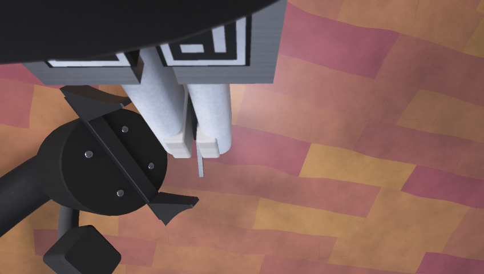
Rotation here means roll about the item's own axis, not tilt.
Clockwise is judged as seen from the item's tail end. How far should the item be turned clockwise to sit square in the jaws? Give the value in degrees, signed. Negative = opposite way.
+6

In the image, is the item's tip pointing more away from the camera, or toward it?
away
